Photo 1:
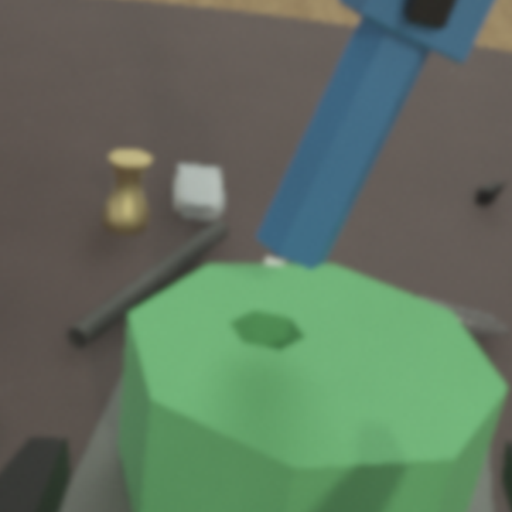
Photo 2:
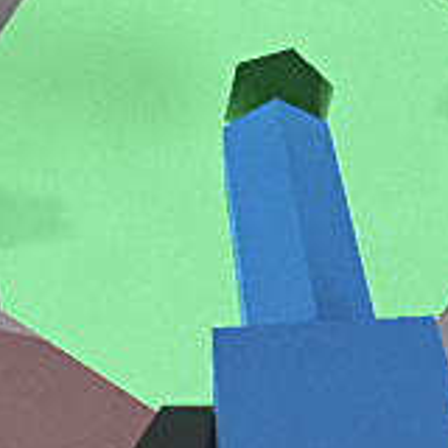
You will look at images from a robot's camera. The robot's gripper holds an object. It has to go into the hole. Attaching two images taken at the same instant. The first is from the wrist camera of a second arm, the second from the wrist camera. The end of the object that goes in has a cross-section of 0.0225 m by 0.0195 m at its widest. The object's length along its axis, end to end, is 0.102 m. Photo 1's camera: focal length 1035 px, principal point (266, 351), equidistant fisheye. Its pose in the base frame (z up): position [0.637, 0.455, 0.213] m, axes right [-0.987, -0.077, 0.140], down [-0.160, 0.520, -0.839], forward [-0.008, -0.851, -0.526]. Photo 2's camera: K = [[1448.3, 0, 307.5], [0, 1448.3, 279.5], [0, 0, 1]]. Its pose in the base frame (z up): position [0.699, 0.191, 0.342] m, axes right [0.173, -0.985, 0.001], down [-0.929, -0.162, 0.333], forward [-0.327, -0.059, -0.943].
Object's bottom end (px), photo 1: (289, 252)
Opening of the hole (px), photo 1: (267, 329)
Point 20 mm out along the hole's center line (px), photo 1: (276, 271)
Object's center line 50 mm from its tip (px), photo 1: (364, 97)
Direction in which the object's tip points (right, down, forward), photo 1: [-0.41, 0.84, 0.36]
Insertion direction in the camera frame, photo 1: [-0.14, 0.84, 0.53]
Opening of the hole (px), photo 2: (279, 103)
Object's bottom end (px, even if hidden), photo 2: (275, 149)
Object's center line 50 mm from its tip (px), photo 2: (304, 314)
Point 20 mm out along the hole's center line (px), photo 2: (277, 126)
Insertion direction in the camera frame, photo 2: [0.00, -0.33, 0.94]
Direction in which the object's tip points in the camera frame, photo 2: [-0.11, -0.59, 0.80]
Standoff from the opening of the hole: 0.027 m
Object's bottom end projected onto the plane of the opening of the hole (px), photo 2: (277, 116)
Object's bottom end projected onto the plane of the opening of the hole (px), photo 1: (276, 330)
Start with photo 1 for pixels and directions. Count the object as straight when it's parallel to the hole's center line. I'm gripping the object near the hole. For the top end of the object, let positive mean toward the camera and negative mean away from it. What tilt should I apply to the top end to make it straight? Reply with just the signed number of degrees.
9.7
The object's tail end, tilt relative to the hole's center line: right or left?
Right
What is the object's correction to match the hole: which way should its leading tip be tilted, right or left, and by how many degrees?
Right, 15.7 degrees
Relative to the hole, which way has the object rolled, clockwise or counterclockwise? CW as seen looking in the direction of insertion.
Counterclockwise
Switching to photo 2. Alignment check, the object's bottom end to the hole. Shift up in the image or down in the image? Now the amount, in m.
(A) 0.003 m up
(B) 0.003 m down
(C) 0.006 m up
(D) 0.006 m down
A
